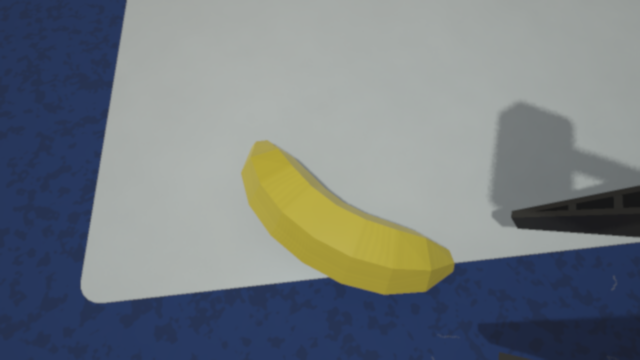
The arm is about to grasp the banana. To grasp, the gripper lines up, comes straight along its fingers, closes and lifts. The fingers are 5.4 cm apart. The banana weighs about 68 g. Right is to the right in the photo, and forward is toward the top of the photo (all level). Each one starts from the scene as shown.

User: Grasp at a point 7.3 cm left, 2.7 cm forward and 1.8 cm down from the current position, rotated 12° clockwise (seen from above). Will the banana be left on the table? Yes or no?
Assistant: No

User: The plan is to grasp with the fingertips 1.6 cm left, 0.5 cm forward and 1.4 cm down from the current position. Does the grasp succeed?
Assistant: No.

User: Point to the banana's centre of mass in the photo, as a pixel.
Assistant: [330, 222]
